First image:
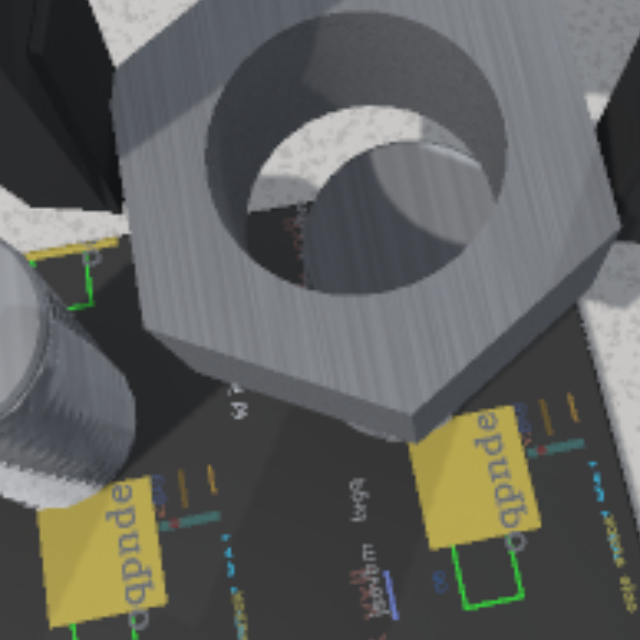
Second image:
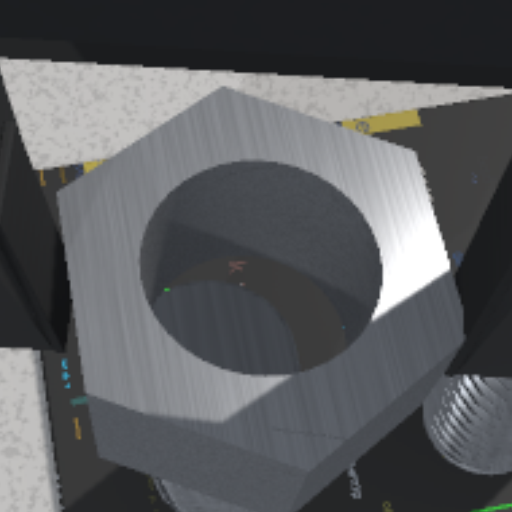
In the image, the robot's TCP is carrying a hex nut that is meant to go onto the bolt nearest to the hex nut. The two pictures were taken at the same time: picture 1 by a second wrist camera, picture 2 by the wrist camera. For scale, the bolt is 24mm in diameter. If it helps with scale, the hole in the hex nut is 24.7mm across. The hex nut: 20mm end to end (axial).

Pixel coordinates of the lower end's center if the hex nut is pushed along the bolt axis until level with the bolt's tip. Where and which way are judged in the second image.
[246, 360]

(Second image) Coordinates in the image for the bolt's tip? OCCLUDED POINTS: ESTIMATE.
[207, 361]

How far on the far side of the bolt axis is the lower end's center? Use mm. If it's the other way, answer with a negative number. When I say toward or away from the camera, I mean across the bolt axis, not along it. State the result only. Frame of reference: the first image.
-1

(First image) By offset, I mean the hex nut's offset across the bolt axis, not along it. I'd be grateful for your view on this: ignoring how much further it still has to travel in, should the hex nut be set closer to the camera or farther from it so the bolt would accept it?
farther

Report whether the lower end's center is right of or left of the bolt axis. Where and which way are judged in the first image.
Left

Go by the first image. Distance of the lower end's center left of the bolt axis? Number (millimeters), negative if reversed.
5

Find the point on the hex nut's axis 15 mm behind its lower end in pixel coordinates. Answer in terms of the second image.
[257, 288]

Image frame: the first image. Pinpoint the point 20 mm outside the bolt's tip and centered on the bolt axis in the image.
[429, 162]

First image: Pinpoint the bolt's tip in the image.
[416, 239]

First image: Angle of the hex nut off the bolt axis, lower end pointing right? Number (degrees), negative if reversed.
4

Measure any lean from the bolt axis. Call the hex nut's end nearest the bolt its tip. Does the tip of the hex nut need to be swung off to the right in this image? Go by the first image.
No.

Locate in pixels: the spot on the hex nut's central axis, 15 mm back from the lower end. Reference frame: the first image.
[359, 170]

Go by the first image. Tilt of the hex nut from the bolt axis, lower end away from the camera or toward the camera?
Away

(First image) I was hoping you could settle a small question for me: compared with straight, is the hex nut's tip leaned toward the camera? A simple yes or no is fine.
No

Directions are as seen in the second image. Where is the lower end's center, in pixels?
[245, 345]

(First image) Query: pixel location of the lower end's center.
[370, 222]

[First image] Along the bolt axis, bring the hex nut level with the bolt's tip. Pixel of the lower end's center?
[369, 240]

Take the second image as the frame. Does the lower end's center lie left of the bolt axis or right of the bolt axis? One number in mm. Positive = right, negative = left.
5

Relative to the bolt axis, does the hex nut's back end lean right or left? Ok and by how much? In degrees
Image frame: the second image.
5° right

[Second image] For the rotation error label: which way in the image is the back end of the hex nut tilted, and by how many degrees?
Right, 5°
